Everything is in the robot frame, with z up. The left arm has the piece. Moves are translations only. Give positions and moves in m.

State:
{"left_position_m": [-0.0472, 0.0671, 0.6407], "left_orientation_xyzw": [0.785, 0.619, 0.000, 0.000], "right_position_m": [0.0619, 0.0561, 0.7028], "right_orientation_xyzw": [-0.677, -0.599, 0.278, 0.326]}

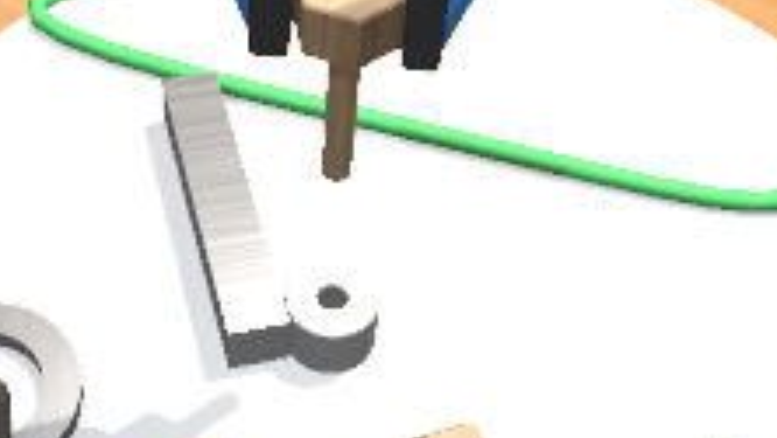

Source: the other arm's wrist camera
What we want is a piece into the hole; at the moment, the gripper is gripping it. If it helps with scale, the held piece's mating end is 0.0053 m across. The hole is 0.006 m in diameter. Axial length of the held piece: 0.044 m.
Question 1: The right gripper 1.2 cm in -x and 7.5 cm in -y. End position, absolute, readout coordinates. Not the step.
[0.0499, -0.0189, 0.7028]
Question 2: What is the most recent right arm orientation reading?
[-0.677, -0.599, 0.278, 0.326]
